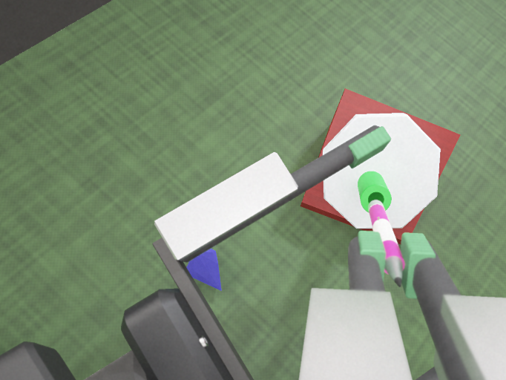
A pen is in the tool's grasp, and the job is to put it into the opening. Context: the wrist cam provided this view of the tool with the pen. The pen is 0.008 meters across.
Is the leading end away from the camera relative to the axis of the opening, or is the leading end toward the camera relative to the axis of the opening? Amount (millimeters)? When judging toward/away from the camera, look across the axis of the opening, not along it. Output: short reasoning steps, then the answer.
Leading end at (375, 206), opening at (376, 199)
Gap along the axis ≈ 0.2 mm
Pushed straight in, it lands at (375, 206)
Its miss has a component of 6.6 px away from the camera
Scale that way ≈ 1.83 px/mm
Offset = 6.6 / 1.83 = 3.6 mm
Final answer: away, 3.6 mm
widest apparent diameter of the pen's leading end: 12 px
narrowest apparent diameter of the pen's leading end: 11 px
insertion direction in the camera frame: [0.06, -0.33, 0.94]
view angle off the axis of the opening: 16 deg
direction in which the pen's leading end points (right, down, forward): [0.06, -0.33, 0.94]
